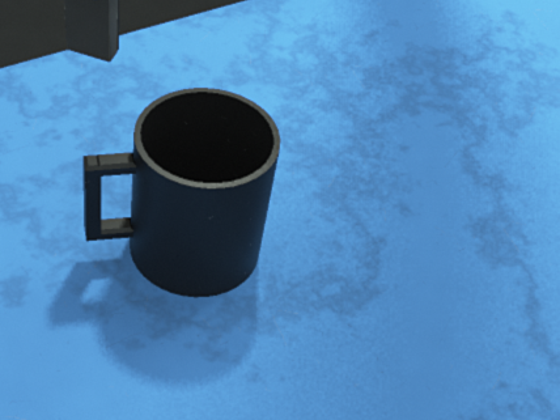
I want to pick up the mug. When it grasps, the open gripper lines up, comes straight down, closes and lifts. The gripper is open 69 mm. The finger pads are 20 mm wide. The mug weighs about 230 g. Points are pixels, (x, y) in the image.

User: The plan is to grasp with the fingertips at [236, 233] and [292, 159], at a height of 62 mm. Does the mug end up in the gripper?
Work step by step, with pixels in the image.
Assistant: Way in: clear.
The fingers overlap it by 29 mm from their tips.
They meet a corner or a slope.
That's too steep for friction to hold.
Answer: No.
